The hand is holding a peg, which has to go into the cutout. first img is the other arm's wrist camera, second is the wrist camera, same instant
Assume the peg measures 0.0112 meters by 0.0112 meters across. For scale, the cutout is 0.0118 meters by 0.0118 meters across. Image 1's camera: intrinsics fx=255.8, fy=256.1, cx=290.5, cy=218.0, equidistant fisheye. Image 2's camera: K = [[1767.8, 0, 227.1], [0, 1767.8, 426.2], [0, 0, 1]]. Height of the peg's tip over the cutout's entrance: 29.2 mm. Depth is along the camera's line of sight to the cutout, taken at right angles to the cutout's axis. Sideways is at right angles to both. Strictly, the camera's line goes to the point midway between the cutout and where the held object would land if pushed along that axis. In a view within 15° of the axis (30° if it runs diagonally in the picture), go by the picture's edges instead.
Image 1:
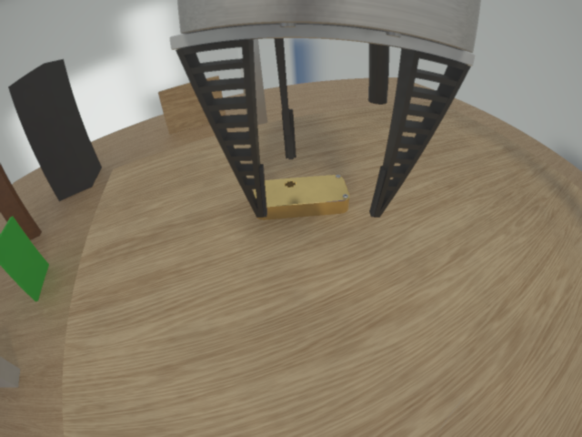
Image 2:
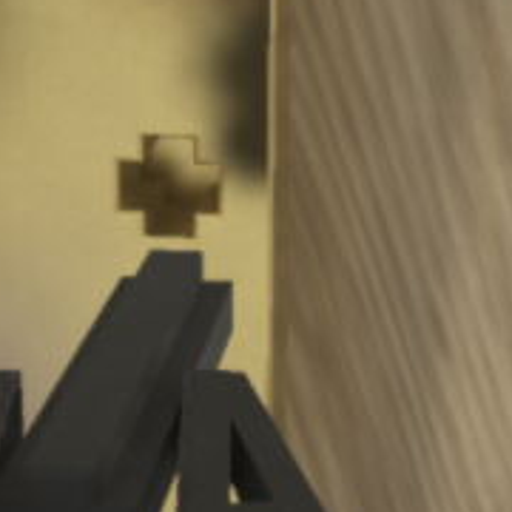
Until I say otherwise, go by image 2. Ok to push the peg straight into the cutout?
No. Move the peg 7 mm to the left. Then push it straight in.
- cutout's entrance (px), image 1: [290, 183]
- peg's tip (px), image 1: [290, 157]
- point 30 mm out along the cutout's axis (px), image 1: [288, 159]
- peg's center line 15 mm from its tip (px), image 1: [289, 144]
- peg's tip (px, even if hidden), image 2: [178, 301]
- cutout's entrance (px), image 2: [167, 189]
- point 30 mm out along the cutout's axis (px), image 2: [116, 273]
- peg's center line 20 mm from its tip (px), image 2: [141, 375]
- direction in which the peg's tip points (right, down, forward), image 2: [0.14, -0.40, 0.91]
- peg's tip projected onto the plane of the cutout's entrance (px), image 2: [220, 216]
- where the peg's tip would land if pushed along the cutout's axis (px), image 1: [292, 180]
